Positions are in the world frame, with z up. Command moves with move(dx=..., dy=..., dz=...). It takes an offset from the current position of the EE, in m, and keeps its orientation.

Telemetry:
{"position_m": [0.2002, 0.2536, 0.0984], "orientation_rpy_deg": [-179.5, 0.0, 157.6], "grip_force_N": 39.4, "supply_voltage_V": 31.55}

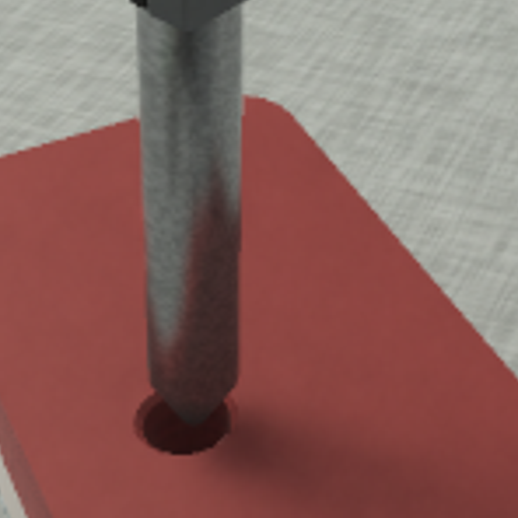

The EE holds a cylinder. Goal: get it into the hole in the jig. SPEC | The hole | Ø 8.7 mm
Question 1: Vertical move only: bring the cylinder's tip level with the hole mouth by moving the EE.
move(dx=0.0000, dy=0.0000, dz=-0.0003)
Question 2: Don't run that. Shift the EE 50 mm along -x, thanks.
move(dx=-0.0500, dy=0.0000, dz=0.0000)
